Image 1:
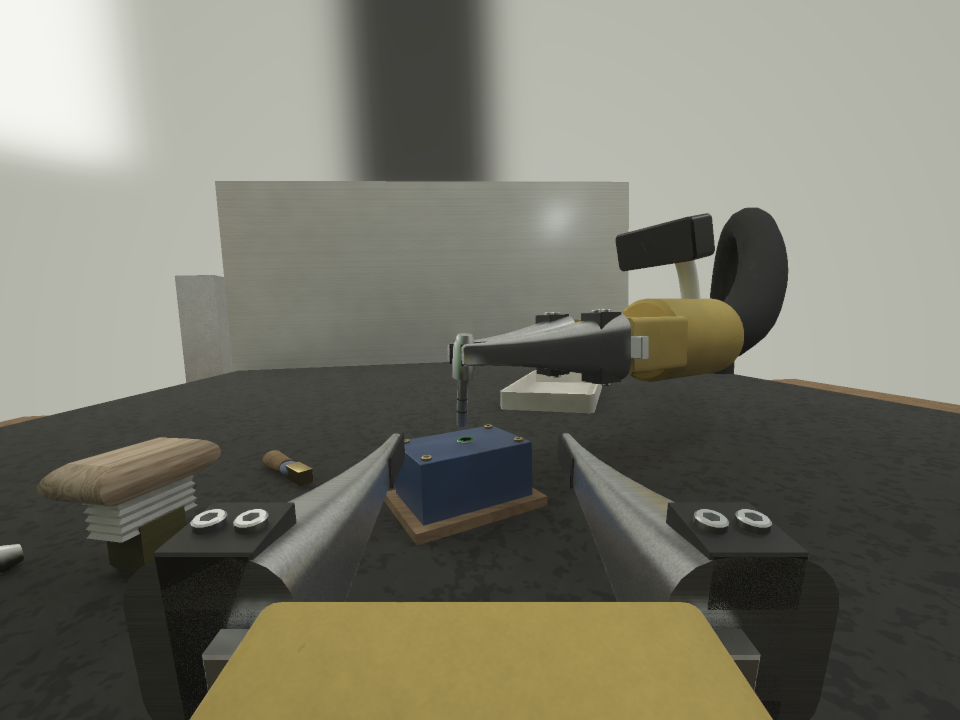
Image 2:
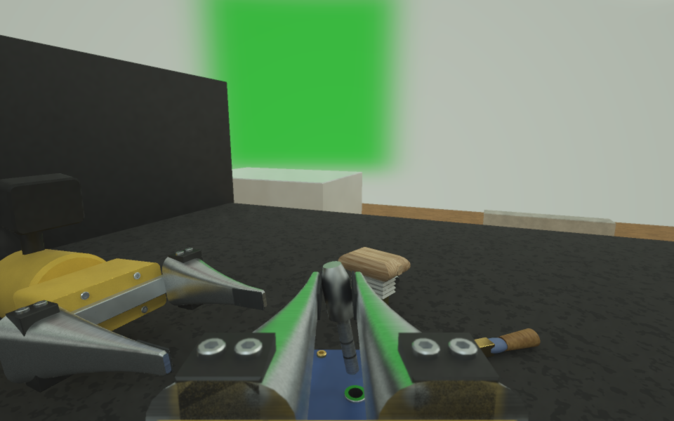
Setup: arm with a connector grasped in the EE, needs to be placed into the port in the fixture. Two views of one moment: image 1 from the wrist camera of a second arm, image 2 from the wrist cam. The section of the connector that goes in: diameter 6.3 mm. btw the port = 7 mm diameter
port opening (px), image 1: [465, 439]
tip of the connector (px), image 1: [461, 425]
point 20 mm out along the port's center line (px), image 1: [464, 406]
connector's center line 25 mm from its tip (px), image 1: [462, 385]
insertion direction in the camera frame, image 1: [0.03, 0.99, 0.10]
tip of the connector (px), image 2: [353, 371]
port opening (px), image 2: [355, 392]
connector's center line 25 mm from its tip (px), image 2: [343, 324]
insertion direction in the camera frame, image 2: [0.00, 0.98, 0.20]
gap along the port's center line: 9.0 mm
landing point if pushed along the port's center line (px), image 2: [352, 388]
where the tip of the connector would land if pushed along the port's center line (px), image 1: [461, 440]

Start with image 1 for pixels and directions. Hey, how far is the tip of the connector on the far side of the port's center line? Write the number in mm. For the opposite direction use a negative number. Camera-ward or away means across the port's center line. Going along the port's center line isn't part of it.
-2.4

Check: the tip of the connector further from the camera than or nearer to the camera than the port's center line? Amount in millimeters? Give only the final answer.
nearer, 2.4 mm

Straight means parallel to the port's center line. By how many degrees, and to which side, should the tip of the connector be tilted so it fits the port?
4° to the right

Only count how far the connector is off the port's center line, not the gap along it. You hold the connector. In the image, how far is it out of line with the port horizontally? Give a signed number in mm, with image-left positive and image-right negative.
+2.3 mm

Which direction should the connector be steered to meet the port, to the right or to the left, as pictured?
It should be steered to the right.

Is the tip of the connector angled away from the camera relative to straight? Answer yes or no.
yes

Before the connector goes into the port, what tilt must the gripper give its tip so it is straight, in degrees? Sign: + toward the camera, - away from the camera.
+9°

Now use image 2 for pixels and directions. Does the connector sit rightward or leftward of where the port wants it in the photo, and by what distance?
Leftward, 1.3 mm

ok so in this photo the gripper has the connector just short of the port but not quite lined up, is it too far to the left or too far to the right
too far to the left
